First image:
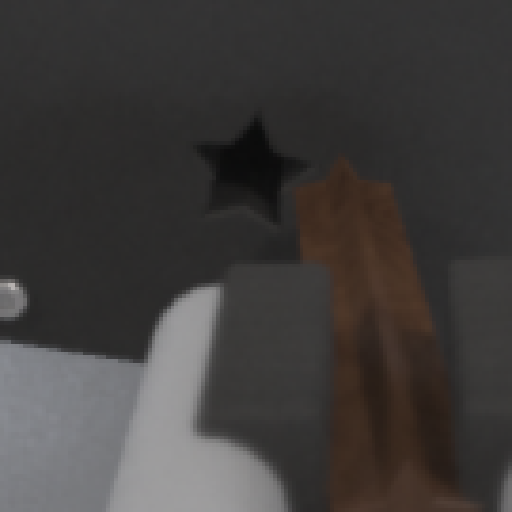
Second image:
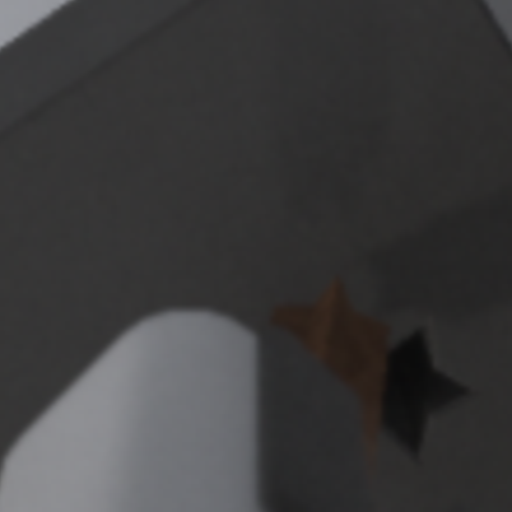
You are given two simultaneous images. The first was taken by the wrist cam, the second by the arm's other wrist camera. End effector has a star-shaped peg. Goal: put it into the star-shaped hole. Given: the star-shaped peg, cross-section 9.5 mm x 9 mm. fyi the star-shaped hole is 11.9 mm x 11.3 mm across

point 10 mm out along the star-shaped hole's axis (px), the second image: (411, 431)
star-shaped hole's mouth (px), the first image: (248, 175)
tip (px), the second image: (329, 332)

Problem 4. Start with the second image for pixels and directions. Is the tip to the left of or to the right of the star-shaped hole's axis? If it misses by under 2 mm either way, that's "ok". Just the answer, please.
left

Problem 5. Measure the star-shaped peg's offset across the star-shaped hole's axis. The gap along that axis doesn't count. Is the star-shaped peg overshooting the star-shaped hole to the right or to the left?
left
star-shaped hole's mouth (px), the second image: (400, 391)

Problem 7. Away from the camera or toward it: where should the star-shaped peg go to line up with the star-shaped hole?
Away from it
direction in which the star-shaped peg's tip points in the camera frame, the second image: [0.02, -0.43, 0.90]
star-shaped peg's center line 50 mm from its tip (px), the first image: (379, 381)
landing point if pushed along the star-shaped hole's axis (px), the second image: (325, 310)
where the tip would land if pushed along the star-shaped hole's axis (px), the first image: (343, 179)
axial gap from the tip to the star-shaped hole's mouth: 5.8 mm
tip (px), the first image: (342, 200)
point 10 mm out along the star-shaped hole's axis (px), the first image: (242, 212)

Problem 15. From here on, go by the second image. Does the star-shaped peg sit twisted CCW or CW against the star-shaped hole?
It sits twisted 11.7° CCW.

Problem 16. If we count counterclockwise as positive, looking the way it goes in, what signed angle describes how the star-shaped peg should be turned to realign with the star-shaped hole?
-11.7°
